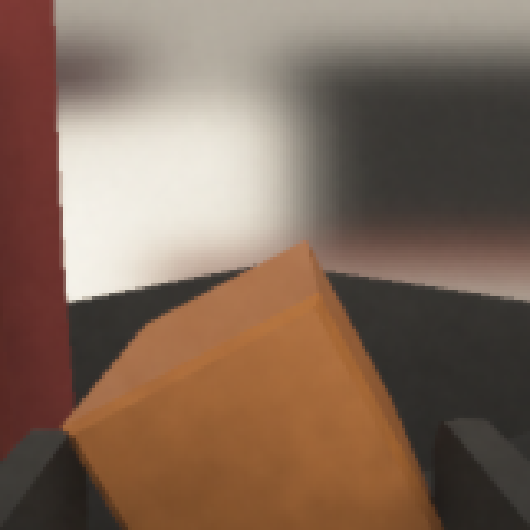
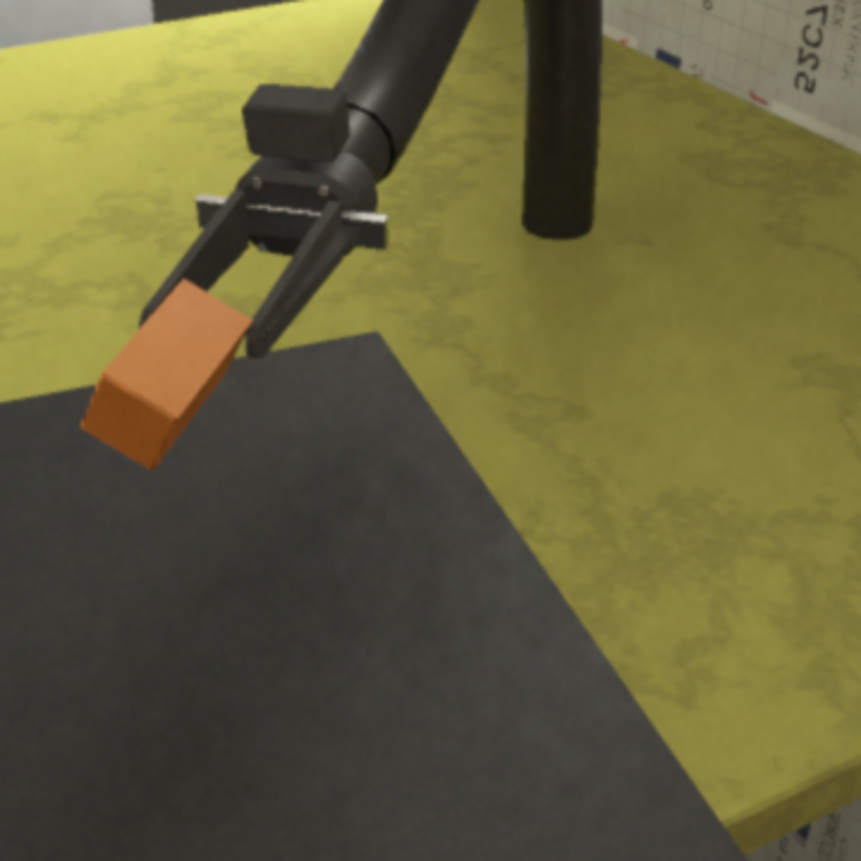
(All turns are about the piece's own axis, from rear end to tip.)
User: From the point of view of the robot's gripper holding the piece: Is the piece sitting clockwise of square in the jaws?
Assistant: No
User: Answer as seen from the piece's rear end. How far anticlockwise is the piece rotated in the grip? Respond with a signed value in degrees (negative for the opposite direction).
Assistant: 27
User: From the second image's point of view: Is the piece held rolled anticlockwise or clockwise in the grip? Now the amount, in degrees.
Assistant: Clockwise, 27°
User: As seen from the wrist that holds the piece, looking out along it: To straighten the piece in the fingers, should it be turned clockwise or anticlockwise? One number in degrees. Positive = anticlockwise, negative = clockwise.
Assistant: -27
